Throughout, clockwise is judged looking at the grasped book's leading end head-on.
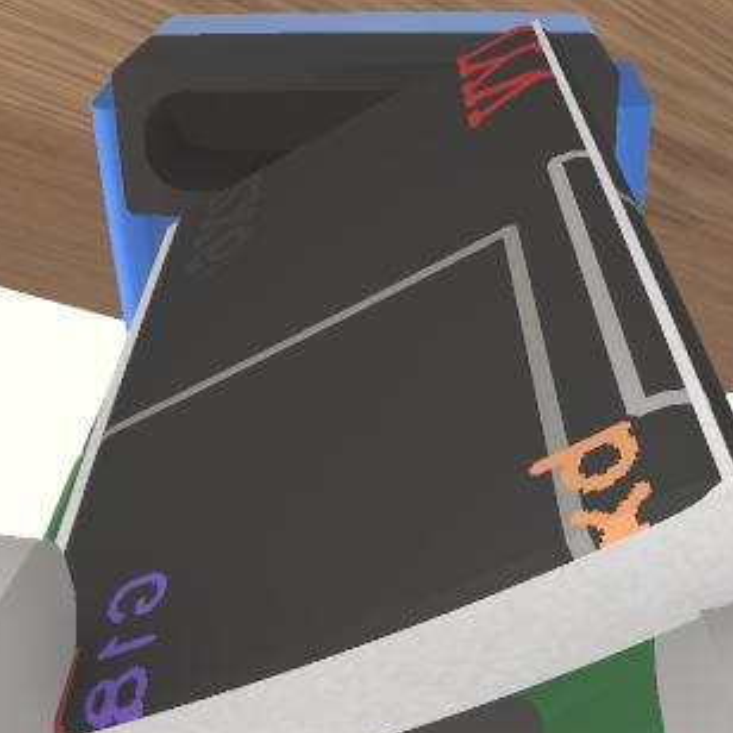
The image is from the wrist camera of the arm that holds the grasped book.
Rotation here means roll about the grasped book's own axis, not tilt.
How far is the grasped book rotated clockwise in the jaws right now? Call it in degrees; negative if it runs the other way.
30
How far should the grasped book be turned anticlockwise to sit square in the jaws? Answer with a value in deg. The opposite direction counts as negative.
30
